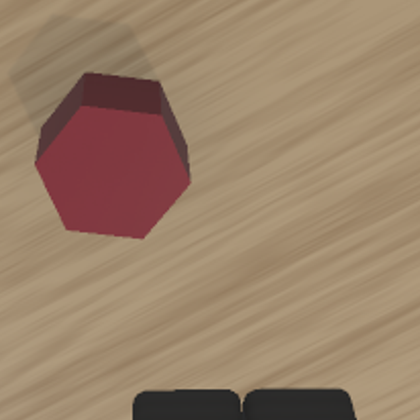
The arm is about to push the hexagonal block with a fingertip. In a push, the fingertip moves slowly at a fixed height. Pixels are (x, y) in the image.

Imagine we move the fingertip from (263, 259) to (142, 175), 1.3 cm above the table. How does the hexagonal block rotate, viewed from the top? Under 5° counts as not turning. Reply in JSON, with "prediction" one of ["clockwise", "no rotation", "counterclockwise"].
{"prediction": "no rotation"}
